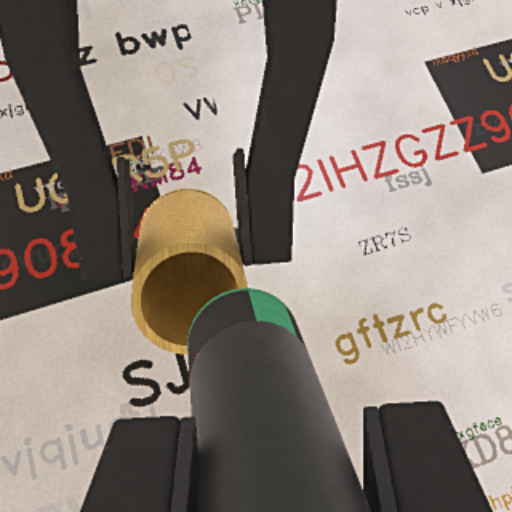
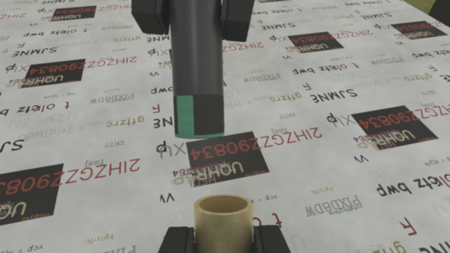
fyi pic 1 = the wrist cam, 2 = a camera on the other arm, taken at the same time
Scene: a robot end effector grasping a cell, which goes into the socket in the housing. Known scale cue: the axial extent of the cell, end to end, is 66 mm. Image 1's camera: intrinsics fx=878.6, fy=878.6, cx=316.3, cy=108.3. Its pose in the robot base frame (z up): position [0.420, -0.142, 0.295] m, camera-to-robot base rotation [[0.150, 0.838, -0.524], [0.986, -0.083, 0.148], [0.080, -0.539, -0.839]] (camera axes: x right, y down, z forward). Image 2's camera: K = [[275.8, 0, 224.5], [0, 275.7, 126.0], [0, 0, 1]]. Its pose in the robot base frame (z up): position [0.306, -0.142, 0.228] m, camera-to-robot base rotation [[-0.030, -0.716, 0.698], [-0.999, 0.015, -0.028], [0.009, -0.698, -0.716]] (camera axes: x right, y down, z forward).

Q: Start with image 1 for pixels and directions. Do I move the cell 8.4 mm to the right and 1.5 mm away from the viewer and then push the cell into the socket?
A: Not yet. That move goes the wrong way. Move the cell 8.4 mm to the left and 1.5 mm away from the viewer. Then slide it straight in.
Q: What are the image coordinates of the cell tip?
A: (243, 341)
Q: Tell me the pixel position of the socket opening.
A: (190, 299)
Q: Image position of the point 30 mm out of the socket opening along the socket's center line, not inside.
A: (193, 366)
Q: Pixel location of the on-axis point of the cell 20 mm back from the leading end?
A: (255, 395)
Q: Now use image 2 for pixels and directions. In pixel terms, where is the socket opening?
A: (223, 203)
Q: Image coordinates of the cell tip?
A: (199, 135)
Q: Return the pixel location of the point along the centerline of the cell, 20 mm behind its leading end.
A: (198, 81)
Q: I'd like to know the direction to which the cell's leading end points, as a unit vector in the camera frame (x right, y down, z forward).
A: [0.02, 0.99, 0.10]
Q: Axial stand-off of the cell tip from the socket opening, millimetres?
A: 26.5 mm
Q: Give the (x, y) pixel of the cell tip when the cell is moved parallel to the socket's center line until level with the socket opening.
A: (201, 205)
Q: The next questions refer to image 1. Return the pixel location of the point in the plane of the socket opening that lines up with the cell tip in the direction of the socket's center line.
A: (232, 285)
